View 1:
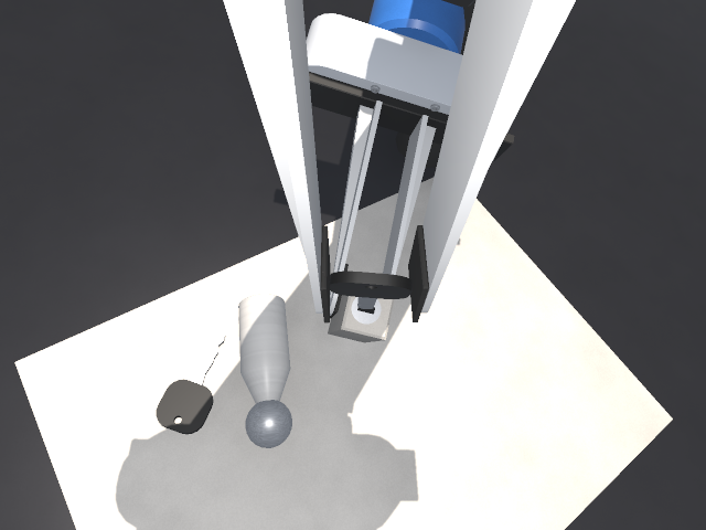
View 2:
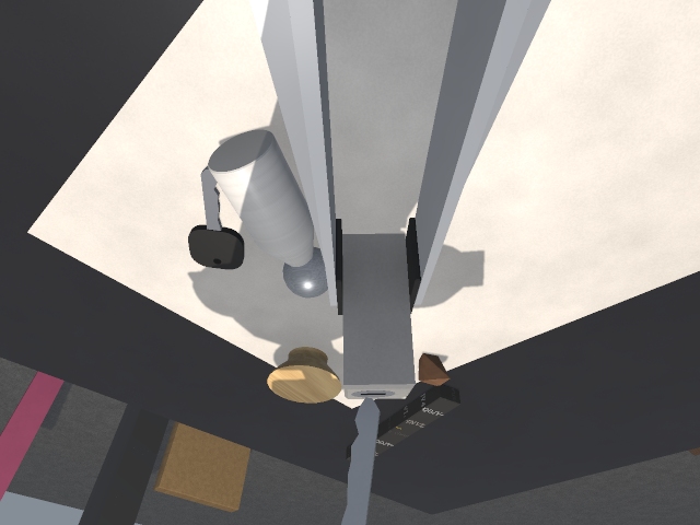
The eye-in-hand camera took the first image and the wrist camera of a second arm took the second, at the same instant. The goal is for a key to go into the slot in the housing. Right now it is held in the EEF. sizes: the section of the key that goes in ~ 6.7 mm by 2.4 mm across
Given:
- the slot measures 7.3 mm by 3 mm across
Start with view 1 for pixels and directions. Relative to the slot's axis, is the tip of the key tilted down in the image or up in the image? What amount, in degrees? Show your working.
Tip at (364, 306)
50 mm back along its center line: (370, 284)
If it were straight, that would be at (396, 290)
The difference has a component of 5.9 px up in the image
At about 3.17 px/mm, that's 5.9 / 3.17 = 1.9 mm
Its tail end leans asin(1.9 / 50) = 2° that way, so its tip points down in the image
Answer: Down, 2 deg
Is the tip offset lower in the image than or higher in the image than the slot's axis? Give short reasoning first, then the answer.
Tip at (364, 306), slot at (366, 308)
Gap along the axis ≈ 1.4 mm
Pushed straight in, it lands at (364, 306)
Its miss has a component of 2.3 px up in the image
Scale that way ≈ 2.39 px/mm
Offset = 2.3 / 2.39 = 1.0 mm
Answer: Higher
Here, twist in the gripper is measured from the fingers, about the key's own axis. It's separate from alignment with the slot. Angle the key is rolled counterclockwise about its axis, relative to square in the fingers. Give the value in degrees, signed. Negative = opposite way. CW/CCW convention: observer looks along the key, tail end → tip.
-5
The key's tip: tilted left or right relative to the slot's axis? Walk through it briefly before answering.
Tip at (364, 306)
50 mm back along its center line: (370, 284)
If it were straight, that would be at (396, 290)
The difference has a component of 25.0 px left
At about 3.11 px/mm, that's 25.0 / 3.11 = 8.0 mm
Its tail end leans asin(8.0 / 50) = 9° that way, so its tip points right
Answer: Right
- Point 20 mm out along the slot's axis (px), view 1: (376, 303)
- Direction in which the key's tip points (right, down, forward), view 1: [-0.01, 0.22, 0.97]
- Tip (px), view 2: (369, 398)
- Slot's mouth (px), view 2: (373, 394)
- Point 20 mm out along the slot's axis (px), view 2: (375, 470)
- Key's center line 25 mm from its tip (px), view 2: (356, 495)
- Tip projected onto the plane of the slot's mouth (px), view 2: (369, 393)
